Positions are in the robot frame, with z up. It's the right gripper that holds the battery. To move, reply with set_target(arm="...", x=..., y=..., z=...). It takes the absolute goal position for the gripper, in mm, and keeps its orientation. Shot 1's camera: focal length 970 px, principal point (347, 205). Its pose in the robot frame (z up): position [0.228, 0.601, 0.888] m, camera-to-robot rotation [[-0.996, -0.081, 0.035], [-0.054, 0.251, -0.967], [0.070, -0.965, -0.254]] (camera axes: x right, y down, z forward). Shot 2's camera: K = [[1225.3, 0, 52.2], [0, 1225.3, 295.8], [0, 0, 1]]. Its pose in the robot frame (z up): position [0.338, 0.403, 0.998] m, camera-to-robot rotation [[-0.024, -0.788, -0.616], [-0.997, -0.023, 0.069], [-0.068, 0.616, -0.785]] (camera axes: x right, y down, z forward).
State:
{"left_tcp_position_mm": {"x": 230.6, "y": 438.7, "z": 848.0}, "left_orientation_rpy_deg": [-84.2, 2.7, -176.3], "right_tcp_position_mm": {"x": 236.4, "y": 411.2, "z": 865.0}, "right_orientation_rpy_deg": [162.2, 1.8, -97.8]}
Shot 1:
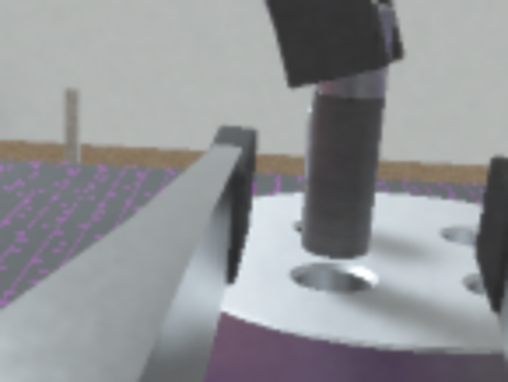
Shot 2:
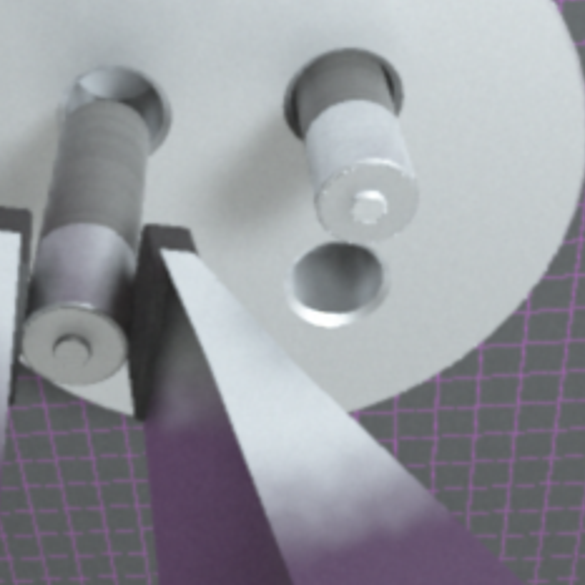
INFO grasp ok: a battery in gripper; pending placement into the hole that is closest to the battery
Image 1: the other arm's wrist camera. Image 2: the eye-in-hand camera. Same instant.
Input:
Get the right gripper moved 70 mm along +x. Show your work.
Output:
Now at {"x": 236.4, "y": 411.2, "z": 865.0}
Move by {"x": 70.0, "y": 0.0, "z": 0.0}
x: 236.4 + 70.0 = 306.4
y: 411.2 + 0.0 = 411.2
z: 865.0 + 0.0 = 865.0
So: set_target(arm="right", x=306.4, y=411.2, z=865.0)
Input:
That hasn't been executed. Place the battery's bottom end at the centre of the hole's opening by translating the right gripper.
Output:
set_target(arm="right", x=236.3, y=410.0, z=858.3)
